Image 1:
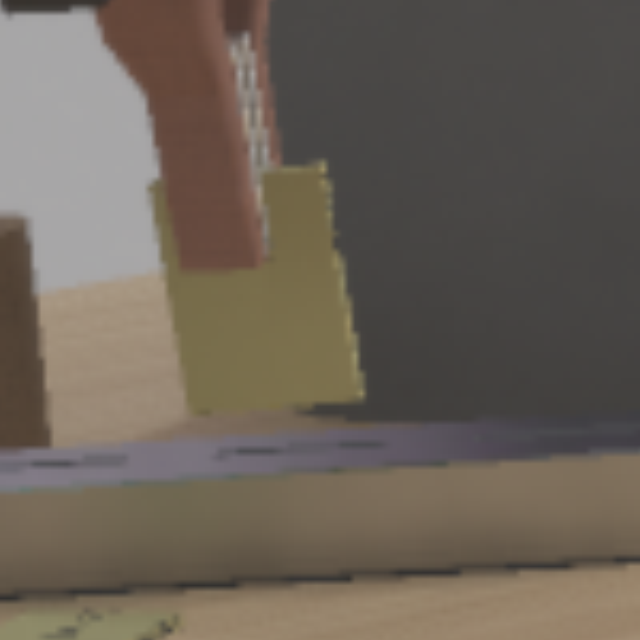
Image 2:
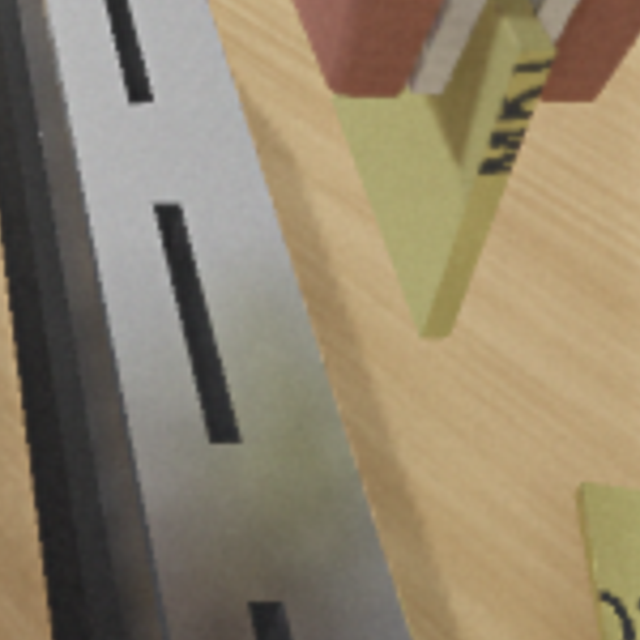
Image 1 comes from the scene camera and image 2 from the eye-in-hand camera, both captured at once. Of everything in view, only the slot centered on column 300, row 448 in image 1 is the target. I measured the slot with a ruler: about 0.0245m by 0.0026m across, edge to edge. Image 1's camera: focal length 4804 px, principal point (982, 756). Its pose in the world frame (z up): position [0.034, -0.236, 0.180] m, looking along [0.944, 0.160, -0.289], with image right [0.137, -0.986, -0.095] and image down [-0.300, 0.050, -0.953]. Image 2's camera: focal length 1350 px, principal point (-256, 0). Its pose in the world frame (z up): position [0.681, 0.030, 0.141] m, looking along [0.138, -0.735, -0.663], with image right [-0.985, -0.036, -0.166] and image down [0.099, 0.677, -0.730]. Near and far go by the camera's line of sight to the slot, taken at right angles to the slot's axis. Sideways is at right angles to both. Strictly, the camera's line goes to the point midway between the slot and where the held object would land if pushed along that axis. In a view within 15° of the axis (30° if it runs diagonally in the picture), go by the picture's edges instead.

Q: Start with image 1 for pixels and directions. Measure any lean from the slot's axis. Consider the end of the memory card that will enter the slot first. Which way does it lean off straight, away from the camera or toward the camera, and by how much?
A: Toward the camera, 5°
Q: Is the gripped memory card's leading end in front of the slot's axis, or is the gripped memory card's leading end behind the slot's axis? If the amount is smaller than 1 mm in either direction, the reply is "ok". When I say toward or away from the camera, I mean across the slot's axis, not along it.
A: in front
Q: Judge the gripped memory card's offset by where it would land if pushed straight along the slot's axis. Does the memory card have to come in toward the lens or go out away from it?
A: out
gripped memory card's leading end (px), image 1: (276, 406)
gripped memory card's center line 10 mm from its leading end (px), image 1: (264, 334)
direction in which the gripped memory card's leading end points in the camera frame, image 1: [0.13, 0.95, 0.29]
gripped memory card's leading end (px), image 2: (385, 211)
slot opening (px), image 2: (193, 313)
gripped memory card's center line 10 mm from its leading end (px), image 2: (407, 132)
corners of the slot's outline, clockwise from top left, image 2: (152, 202), (180, 202), (242, 442), (209, 442)
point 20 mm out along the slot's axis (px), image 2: (233, 162)
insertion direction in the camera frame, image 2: [0.07, 0.74, 0.67]
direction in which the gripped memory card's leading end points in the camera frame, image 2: [0.16, 0.71, 0.69]
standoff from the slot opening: 11 mm
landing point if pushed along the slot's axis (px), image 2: (354, 289)
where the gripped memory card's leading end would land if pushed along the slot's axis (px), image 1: (289, 482)
